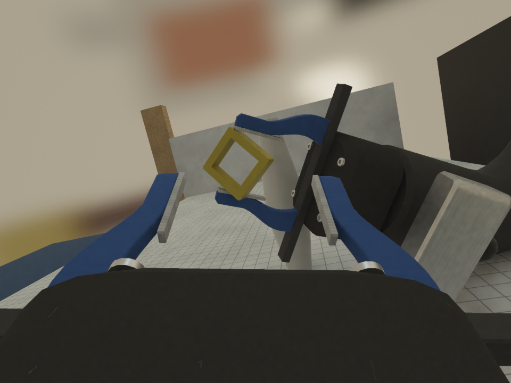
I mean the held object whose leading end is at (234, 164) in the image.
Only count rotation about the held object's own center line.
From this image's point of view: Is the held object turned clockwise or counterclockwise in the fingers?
Clockwise
